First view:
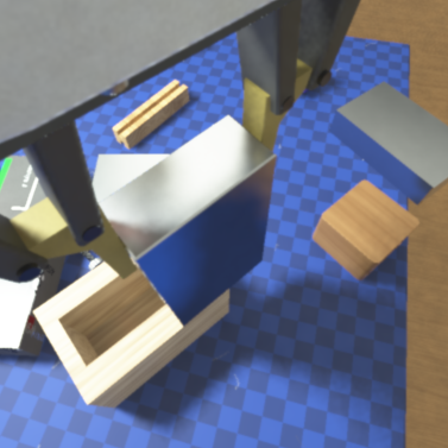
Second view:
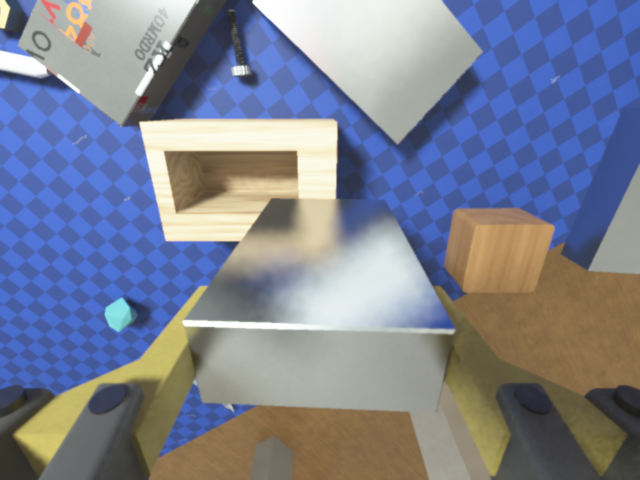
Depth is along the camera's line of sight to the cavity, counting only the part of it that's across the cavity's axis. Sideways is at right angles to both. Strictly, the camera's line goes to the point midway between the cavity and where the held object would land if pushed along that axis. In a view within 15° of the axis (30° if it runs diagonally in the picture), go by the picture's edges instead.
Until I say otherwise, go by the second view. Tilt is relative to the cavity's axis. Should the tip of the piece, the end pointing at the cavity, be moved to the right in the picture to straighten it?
No
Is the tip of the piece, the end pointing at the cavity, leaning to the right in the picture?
Yes
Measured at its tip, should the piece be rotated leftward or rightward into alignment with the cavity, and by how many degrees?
Leftward, 3°
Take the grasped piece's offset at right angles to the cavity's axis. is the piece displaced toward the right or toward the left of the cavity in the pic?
toward the right
